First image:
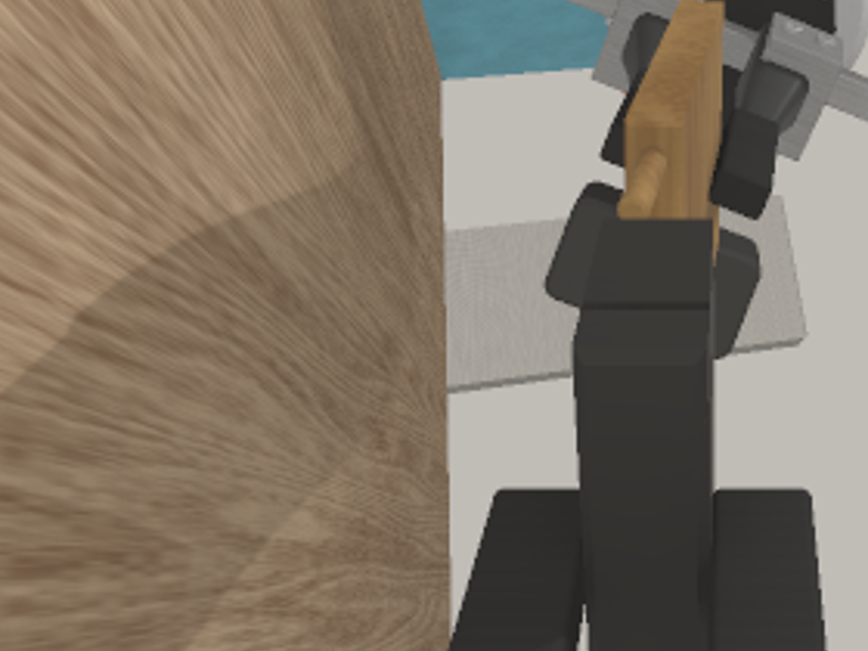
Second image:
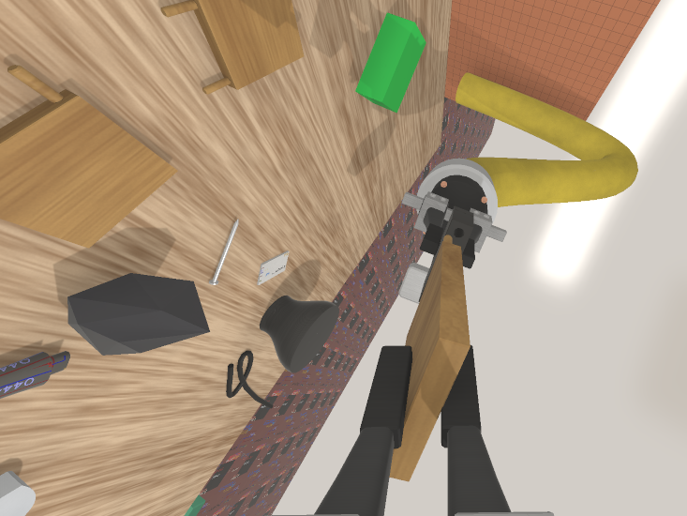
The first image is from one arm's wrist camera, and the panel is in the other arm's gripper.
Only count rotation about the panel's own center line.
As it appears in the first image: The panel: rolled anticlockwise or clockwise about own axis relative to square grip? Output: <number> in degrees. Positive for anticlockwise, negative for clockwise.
20.3
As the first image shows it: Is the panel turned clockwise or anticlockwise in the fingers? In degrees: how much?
anticlockwise, 20.3°
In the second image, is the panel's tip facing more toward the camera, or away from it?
away
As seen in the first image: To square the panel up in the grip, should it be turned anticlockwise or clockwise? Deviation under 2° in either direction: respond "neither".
clockwise
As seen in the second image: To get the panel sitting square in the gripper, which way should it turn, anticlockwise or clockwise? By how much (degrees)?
anticlockwise, 20.3°
